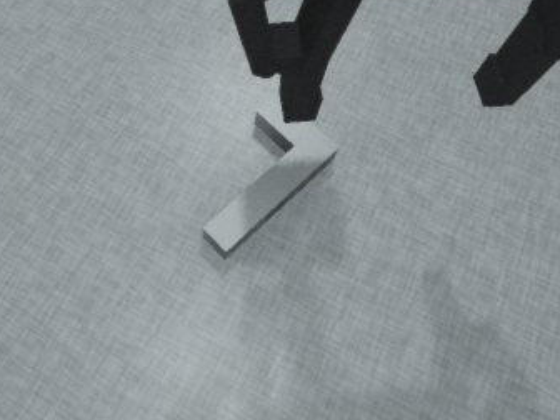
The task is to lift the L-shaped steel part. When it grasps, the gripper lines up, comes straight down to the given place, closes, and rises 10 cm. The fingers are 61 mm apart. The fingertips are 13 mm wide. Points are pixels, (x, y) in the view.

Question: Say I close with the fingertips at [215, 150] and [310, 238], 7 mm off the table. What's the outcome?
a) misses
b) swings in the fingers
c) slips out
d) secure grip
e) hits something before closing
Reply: d
